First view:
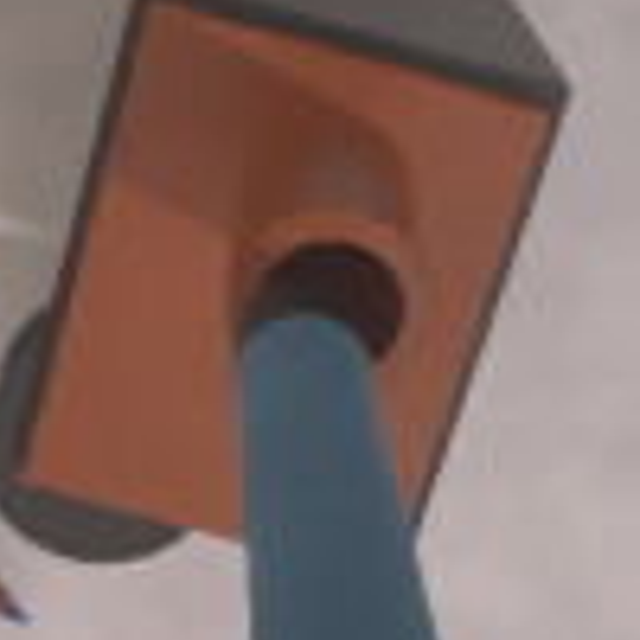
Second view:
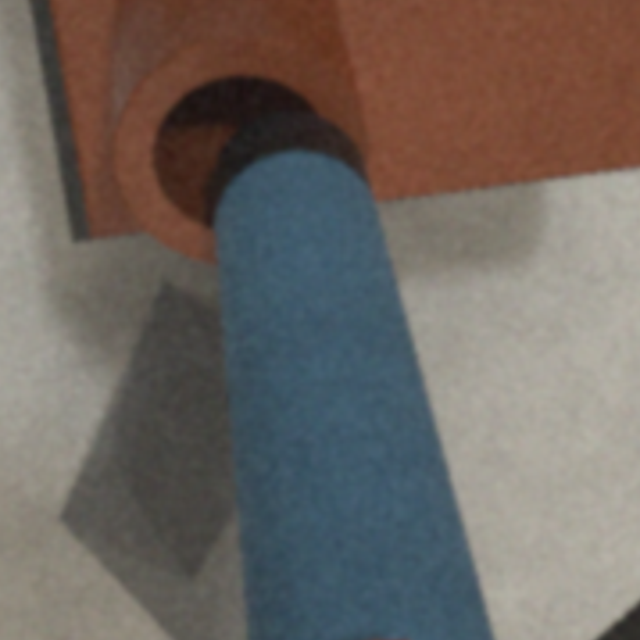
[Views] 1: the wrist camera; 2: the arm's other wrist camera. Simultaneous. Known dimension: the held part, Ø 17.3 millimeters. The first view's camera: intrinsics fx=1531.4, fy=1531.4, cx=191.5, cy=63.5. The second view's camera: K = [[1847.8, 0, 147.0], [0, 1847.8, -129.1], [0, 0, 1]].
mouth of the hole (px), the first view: (330, 308)
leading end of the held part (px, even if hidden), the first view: (296, 336)
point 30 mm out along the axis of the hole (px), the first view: (335, 411)
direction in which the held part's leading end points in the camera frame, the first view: [0.00, -0.26, 0.97]
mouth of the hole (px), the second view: (241, 155)
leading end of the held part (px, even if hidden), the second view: (288, 179)
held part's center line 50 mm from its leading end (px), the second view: (331, 426)
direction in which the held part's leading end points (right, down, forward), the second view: [0.00, -0.26, 0.97]
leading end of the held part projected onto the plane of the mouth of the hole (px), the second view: (288, 176)
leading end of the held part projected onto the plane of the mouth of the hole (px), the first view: (296, 334)

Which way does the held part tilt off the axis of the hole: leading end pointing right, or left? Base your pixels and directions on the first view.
left

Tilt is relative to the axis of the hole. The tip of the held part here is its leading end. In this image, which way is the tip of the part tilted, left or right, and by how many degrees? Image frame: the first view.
Left, 4 degrees

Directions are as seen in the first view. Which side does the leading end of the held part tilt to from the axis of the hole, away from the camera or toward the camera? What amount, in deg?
toward, 1 degree

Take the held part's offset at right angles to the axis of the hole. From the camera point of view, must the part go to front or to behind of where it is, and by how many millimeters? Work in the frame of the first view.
To front, 3.7 mm

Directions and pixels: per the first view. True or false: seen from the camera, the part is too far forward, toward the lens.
False
